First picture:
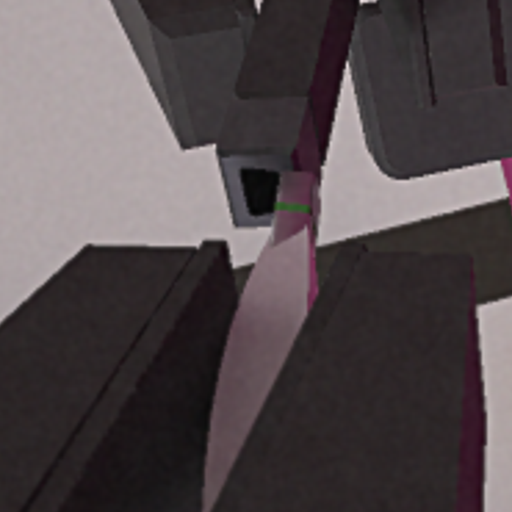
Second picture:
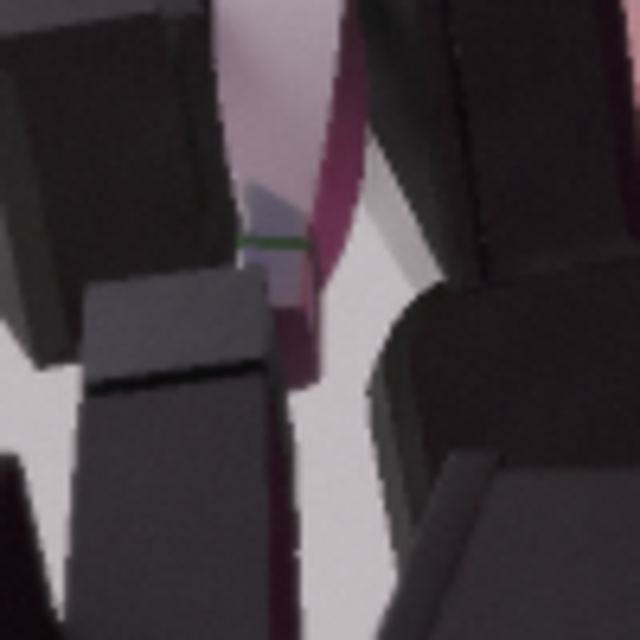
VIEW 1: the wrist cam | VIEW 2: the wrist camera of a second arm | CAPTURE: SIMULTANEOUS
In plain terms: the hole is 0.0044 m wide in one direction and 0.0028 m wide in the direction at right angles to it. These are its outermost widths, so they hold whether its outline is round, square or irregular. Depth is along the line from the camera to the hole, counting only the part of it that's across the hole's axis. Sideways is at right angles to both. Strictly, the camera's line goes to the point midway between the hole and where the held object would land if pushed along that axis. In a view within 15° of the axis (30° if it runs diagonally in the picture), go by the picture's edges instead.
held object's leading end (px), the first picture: [302, 190]
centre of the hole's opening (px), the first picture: [263, 191]
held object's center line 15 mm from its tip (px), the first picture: [279, 346]
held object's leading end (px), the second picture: [280, 351]
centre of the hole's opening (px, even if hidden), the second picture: [193, 362]
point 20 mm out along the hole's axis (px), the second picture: [198, 90]
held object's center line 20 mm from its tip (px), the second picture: [291, 62]
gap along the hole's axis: 0 mm
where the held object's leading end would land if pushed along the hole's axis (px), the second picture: [280, 355]
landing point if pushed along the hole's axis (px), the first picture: [302, 187]
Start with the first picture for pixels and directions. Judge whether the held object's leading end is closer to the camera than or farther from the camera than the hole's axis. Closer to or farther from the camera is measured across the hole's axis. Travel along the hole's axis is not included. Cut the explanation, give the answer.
closer
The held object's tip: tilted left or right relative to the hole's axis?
left
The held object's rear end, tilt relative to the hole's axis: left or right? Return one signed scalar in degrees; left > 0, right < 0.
-3
